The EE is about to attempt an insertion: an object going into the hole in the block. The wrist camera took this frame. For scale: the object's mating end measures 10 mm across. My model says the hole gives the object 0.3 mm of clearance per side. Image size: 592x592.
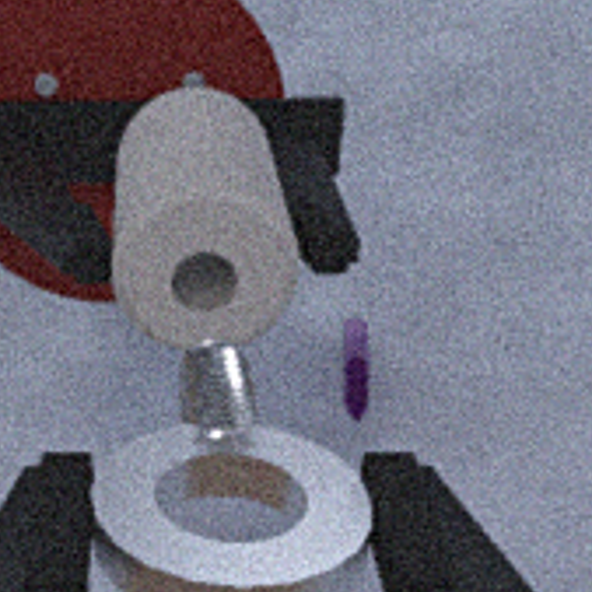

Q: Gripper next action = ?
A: It's lined up and straight, so push it straight in.

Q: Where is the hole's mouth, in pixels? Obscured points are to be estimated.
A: (204, 282)

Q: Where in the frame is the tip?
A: (213, 369)

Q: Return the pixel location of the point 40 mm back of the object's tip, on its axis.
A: (232, 551)

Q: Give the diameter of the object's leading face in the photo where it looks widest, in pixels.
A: 70 px

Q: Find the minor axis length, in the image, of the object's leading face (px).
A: 61 px

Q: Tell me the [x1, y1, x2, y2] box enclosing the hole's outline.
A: [171, 252, 237, 312]

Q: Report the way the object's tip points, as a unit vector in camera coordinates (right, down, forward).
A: [0.01, -0.49, 0.87]

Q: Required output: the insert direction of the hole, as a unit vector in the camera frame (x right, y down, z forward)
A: [0.01, -0.49, 0.87]

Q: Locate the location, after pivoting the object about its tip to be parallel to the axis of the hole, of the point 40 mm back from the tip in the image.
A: (232, 551)
